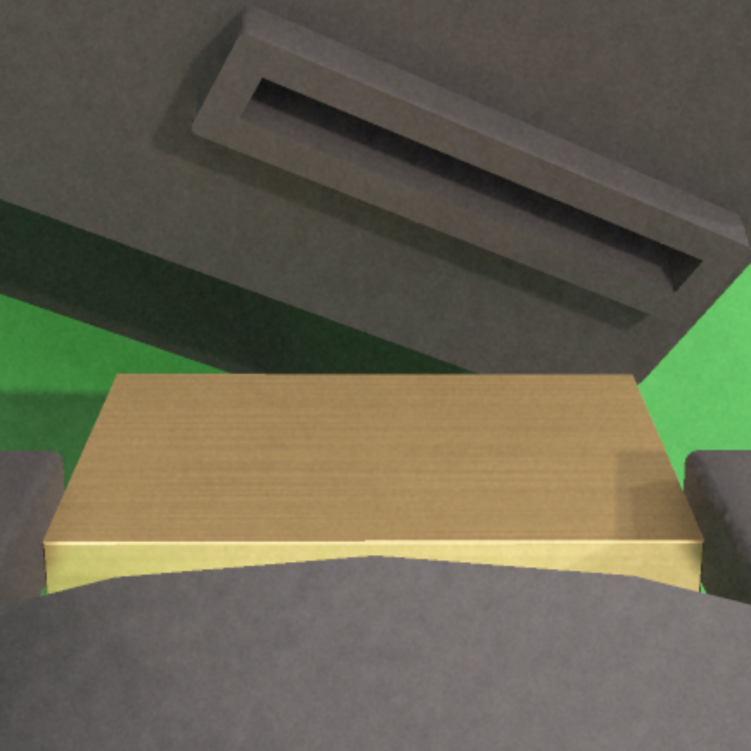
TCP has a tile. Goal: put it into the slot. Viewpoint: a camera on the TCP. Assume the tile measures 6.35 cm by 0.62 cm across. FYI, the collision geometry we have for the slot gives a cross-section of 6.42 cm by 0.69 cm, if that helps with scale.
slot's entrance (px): (481, 192)
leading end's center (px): (375, 396)
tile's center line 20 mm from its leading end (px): (375, 471)
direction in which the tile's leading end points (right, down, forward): [-0.02, -0.29, 0.96]
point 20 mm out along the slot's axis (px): (488, 300)
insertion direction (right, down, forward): [0.00, -0.65, 0.76]

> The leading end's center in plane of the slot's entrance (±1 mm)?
no
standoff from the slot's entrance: 21 mm
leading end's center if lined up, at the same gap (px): (488, 305)
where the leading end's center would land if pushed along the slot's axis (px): (378, 282)

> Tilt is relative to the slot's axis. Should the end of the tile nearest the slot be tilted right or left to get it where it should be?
right

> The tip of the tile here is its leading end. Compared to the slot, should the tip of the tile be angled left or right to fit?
Right.

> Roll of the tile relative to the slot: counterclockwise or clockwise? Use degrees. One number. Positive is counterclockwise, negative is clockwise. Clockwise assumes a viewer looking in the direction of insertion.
27

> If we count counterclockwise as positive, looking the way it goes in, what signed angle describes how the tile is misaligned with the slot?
27°

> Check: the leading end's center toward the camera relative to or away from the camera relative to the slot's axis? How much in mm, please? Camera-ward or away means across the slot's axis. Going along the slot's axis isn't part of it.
away, 15 mm

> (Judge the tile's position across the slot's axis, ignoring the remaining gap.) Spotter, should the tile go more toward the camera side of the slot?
Yes

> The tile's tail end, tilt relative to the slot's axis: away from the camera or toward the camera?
toward

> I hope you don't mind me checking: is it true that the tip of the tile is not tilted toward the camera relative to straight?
Yes
